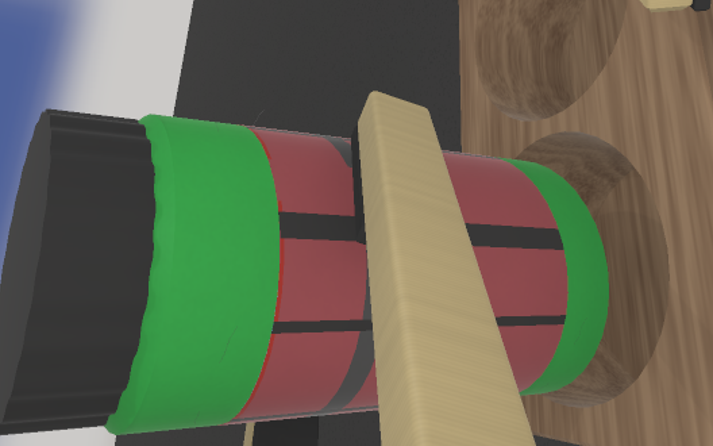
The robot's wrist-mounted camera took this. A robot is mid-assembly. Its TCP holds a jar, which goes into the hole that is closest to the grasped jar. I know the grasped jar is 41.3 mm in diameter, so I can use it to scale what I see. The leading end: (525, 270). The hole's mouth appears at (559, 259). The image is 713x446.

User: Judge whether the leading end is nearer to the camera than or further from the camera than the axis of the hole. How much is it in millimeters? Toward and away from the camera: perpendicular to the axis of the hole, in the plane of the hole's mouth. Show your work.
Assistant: Leading end at (525, 270), hole at (559, 259)
Gap along the axis ≈ 3.8 mm
Pushed straight in, it lands at (541, 272)
Its miss has a component of 18.2 px further from the camera
Scale that way ≈ 3.67 px/mm
Offset = 18.2 / 3.67 = 5.0 mm
So: Further, 5.0 mm
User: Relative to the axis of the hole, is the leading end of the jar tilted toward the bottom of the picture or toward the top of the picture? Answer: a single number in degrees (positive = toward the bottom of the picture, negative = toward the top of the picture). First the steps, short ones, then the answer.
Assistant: Leading end at (525, 270)
50 mm back along its center line: (290, 265)
If it were straight, that would be at (280, 241)
The difference has a component of 22.0 px toward the bottom of the picture
At about 6.58 px/mm, that's 22.0 / 6.58 = 3.3 mm
Its back end leans asin(3.3 / 50) = 4° that way, so its leading end points toward the top of the picture
So: -4
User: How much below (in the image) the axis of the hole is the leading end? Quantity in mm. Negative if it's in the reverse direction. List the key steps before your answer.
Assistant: Leading end at (525, 270), hole at (559, 259)
Gap along the axis ≈ 3.8 mm
Pushed straight in, it lands at (541, 272)
Its miss has a component of 14.9 px toward the bottom of the picture
Scale that way ≈ 5.52 px/mm
Offset = 14.9 / 5.52 = 2.7 mm
So: 2.7
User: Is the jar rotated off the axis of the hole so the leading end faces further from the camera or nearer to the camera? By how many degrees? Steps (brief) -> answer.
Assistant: If it were straight, the jar would be seen about 50° from end-on
It's seen about 45° from end-on
Its back end leans 50 - 45 = 5° nearer to the camera, so its leading end points further from the camera
So: Further, 5°
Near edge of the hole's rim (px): (669, 271)
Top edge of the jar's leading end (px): (523, 171)
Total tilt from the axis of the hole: 7°
